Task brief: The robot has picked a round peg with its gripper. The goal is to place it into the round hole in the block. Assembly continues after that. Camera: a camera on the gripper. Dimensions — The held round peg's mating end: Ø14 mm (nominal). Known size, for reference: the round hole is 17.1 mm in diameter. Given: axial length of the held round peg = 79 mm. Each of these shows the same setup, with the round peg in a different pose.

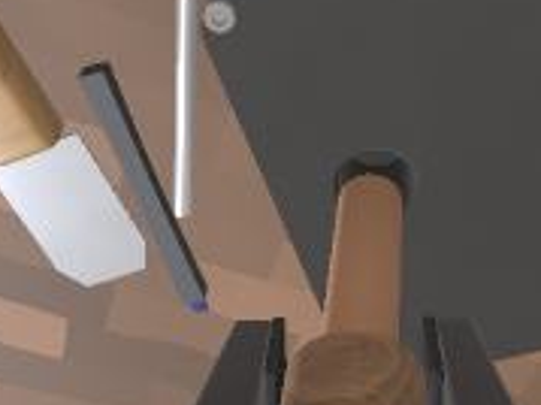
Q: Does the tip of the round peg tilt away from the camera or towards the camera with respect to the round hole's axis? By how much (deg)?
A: 2° away

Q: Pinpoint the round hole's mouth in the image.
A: [376, 185]

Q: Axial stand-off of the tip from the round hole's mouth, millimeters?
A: 4.9 mm

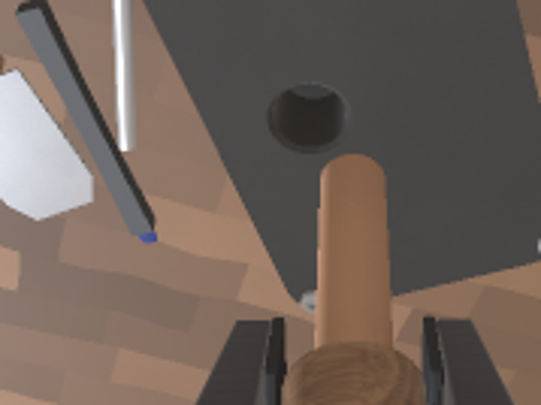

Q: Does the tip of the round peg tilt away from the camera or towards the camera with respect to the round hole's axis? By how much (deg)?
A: 0°

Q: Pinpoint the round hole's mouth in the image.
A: [309, 119]

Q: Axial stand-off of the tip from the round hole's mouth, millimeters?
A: 19.0 mm

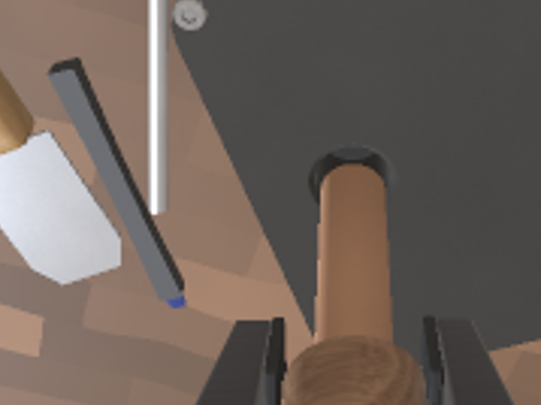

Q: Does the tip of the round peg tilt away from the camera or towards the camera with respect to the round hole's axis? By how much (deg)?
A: 0°

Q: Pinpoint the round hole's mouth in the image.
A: [352, 182]

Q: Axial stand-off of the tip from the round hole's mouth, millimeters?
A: 3.5 mm

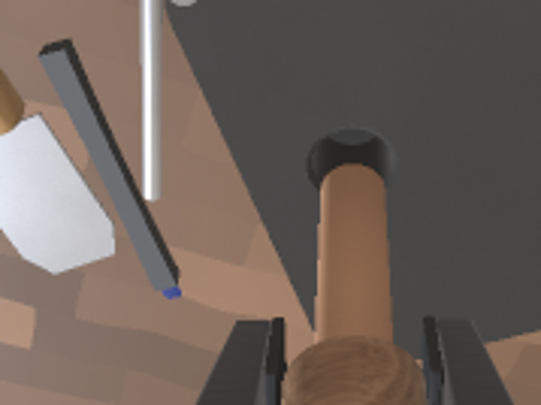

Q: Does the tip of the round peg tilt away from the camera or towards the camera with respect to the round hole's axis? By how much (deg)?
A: 0°

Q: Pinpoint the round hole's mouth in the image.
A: [352, 165]

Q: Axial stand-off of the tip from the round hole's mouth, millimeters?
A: 0.2 mm
